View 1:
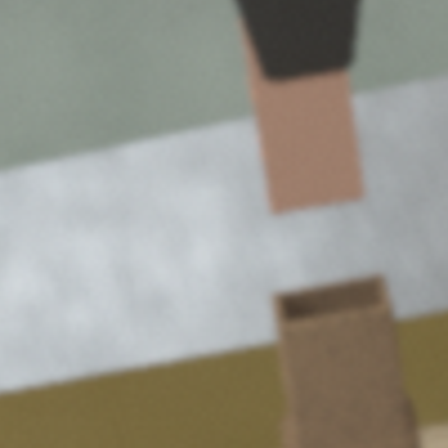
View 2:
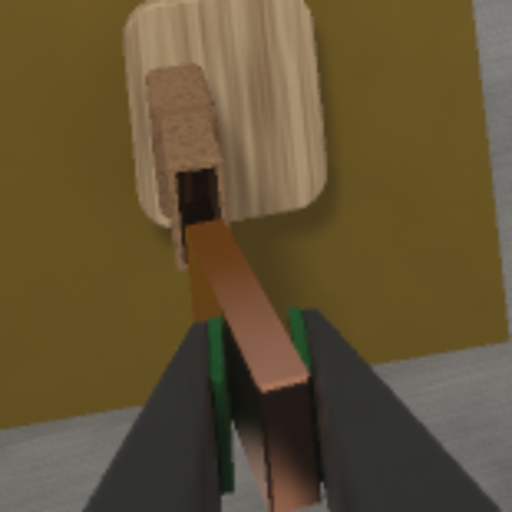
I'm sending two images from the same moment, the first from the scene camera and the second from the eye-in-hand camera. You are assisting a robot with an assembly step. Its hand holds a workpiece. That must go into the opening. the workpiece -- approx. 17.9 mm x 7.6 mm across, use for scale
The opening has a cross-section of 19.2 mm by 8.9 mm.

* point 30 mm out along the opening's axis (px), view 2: [215, 282]
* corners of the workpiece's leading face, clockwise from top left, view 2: [187, 227], [219, 221], [228, 309], [195, 316]

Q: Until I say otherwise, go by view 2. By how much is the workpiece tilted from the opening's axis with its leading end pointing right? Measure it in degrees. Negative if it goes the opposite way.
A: -6

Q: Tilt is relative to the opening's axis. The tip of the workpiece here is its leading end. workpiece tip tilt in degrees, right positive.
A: -6
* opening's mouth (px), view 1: [331, 300]
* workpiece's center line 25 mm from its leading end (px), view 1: [299, 82]
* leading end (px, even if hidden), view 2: [207, 268]
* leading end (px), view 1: [316, 199]
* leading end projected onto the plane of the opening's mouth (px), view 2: [196, 215]
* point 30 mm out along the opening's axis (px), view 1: [313, 173]
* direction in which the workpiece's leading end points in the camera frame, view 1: [0.09, 0.87, 0.48]
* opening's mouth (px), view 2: [200, 215]
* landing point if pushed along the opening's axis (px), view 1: [331, 302]

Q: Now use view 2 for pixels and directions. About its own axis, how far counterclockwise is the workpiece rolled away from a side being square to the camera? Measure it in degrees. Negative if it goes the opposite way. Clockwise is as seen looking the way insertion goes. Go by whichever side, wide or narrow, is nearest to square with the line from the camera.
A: -19

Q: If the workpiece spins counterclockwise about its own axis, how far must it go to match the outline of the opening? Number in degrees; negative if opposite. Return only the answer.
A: 0
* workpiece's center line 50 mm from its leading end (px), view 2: [280, 424]
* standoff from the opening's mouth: 24.6 mm

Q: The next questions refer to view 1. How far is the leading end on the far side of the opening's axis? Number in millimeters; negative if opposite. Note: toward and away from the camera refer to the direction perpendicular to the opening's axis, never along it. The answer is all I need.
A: -0.8
